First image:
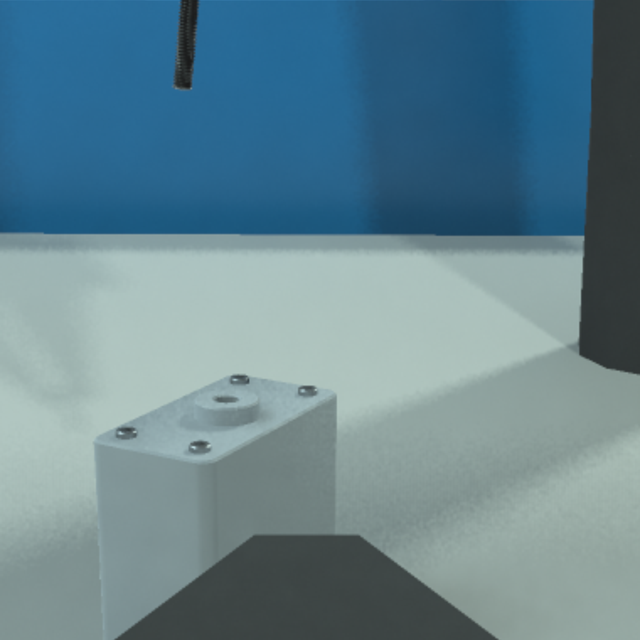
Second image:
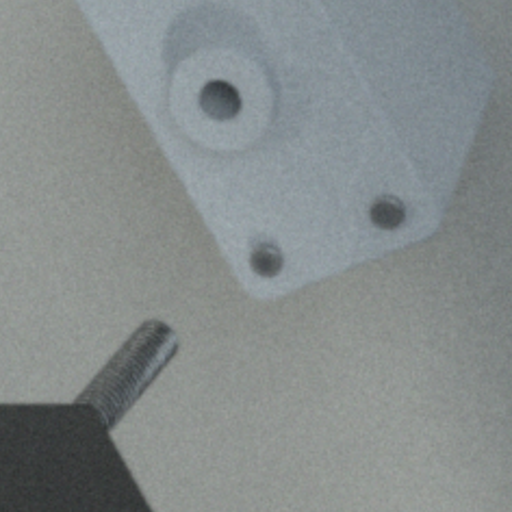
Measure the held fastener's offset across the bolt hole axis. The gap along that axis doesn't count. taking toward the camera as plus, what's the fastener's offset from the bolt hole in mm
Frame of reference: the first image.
-9.9 mm
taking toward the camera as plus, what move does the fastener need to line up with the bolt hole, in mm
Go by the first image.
+9.9 mm
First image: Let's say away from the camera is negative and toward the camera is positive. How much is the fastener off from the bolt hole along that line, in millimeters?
-9.9 mm
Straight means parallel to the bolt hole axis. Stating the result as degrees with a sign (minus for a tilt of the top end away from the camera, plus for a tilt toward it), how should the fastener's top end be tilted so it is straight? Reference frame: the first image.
-5°
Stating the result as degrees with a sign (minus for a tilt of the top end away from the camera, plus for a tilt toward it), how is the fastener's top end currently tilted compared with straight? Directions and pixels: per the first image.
+5°
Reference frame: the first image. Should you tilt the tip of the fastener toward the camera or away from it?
toward
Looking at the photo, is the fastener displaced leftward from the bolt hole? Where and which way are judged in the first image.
Yes
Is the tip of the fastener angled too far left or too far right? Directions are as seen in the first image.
Too far left
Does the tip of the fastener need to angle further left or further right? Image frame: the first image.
Further right
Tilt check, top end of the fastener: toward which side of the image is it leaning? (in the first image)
Right
